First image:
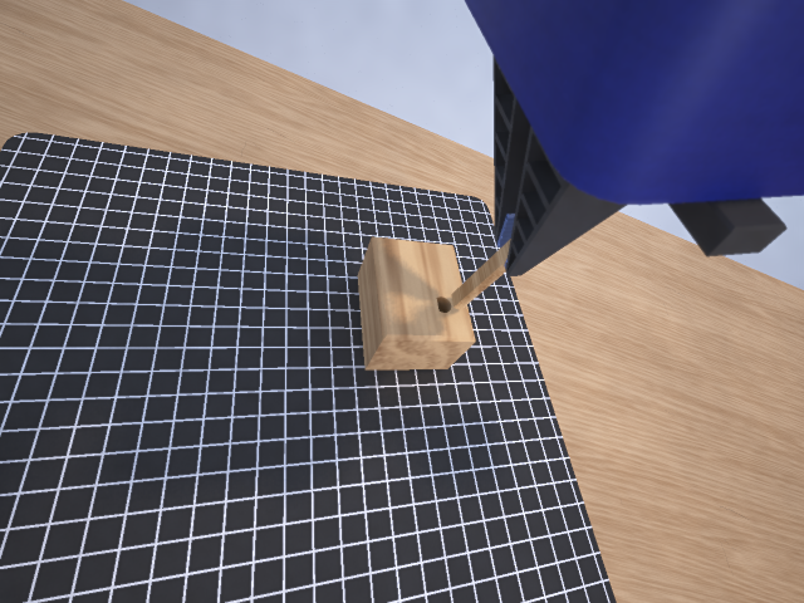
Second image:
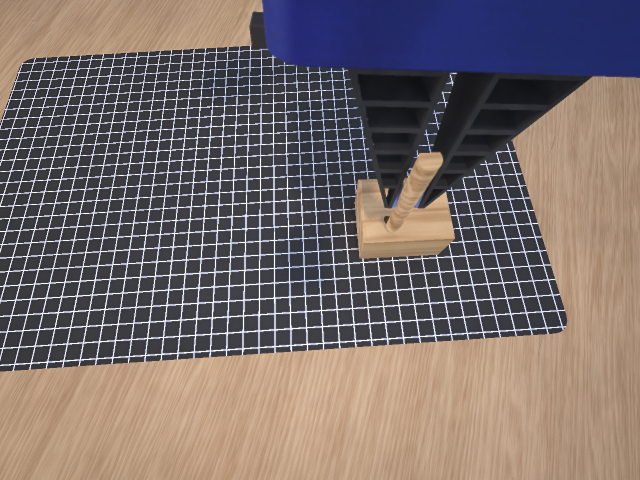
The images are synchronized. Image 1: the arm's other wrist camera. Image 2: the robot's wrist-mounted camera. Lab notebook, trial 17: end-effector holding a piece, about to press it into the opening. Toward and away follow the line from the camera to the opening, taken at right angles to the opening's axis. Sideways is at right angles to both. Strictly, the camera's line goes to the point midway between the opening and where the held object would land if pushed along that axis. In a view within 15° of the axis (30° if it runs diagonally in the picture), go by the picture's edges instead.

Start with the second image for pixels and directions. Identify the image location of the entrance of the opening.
(390, 219)
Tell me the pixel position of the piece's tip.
(393, 226)
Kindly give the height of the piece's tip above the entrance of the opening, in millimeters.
3.4
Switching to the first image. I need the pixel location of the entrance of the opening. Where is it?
(442, 304)
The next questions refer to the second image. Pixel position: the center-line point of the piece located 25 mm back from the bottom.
(400, 213)
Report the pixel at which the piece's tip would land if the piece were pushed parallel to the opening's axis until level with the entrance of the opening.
(392, 228)
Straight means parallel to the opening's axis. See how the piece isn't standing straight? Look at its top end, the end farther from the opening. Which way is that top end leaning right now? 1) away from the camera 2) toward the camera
2
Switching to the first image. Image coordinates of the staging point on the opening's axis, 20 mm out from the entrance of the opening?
(461, 280)
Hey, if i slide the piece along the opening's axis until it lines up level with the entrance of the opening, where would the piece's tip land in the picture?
(453, 305)
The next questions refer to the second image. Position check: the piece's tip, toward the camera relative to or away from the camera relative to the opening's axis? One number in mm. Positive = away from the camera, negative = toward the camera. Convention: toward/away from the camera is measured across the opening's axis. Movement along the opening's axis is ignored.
-4.9
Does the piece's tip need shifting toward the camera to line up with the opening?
No
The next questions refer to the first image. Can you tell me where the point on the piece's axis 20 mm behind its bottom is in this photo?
(481, 279)
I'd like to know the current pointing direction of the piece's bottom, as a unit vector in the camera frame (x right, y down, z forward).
[-0.43, 0.46, 0.78]
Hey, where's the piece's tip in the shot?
(456, 301)
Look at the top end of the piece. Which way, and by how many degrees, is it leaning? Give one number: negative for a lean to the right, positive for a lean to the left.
-7°
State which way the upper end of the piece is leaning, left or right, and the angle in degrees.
Right, 7 degrees
